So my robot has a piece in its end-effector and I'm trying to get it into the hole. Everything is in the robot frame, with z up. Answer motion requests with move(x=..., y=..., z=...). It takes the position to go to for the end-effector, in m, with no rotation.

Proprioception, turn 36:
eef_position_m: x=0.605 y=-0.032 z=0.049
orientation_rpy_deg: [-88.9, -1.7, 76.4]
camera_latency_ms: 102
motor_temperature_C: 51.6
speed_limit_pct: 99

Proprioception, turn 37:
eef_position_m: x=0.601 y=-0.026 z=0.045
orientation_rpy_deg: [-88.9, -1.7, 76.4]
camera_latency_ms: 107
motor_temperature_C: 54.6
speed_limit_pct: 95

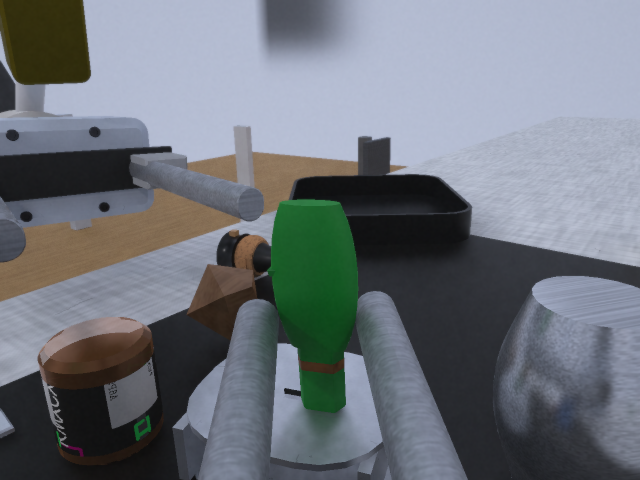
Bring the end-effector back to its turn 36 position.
move(x=0.605, y=-0.032, z=0.049)
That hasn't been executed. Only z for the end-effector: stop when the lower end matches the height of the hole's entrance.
move(x=0.601, y=-0.026, z=0.045)
